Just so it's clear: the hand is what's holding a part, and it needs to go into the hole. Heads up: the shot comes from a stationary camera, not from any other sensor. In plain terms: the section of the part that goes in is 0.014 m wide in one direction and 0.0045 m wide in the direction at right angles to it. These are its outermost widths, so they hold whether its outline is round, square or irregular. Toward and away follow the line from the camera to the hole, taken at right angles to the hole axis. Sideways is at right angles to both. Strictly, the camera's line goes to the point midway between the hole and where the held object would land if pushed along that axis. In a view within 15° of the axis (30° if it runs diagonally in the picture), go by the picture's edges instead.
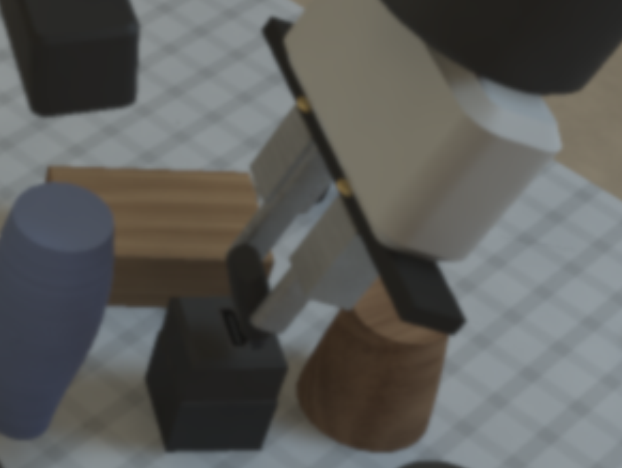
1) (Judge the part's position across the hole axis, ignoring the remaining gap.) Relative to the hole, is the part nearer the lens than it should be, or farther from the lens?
Nearer

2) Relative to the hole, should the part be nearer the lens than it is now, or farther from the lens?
Farther

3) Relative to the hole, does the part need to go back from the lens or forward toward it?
Back from the lens, 6.0 mm.

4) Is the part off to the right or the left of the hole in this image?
The right

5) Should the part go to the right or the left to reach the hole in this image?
The left

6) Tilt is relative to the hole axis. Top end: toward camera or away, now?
toward

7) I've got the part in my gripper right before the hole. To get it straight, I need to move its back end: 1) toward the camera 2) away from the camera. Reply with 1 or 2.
2

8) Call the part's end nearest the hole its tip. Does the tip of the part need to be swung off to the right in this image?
No.

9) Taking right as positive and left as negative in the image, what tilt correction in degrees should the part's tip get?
-13°

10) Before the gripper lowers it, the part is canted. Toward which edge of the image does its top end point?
Left
